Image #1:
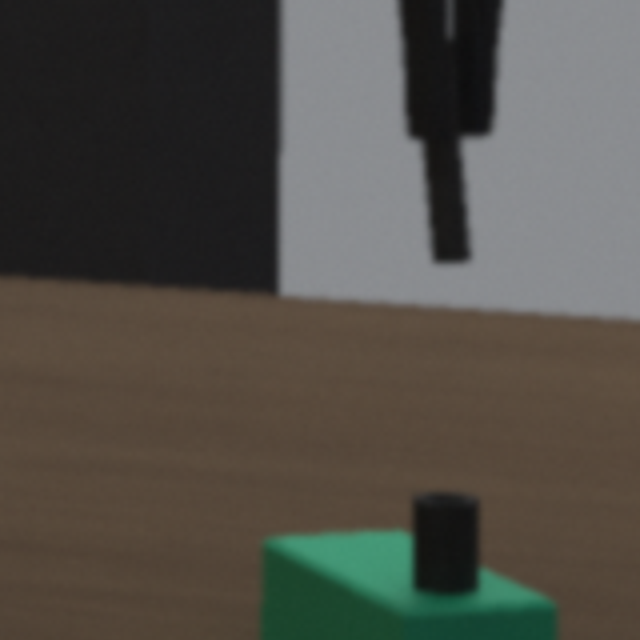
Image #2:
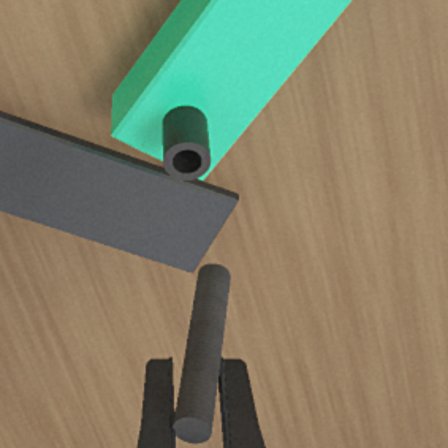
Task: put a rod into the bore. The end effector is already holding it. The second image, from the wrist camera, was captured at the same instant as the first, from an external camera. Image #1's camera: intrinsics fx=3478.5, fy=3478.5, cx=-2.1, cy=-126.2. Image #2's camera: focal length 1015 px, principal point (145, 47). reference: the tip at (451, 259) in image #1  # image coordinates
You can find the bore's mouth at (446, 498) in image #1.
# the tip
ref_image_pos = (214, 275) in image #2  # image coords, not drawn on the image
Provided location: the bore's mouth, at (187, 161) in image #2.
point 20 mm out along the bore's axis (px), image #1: (447, 342)
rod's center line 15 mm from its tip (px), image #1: (441, 146)
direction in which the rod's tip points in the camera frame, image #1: [0.10, 0.99, 0.13]
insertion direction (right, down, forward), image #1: [-0.01, 1.00, 0.01]
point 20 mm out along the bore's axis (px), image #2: (191, 237)
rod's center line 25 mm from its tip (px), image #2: (195, 407)
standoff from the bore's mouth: 30.3 mm
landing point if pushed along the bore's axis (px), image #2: (203, 155)
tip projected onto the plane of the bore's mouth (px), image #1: (449, 493)
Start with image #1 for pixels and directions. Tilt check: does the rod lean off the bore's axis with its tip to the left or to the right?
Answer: right
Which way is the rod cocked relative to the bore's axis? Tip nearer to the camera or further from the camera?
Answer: further
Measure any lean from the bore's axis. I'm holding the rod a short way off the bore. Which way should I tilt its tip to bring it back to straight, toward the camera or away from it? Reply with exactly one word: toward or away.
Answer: toward
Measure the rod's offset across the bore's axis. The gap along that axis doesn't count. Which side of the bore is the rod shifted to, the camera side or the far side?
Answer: The far side, 3.3 mm.
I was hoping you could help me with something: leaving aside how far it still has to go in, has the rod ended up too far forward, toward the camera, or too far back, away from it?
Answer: back
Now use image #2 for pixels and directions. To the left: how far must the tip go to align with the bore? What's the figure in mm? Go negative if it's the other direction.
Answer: 3.1
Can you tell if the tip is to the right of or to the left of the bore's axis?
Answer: right
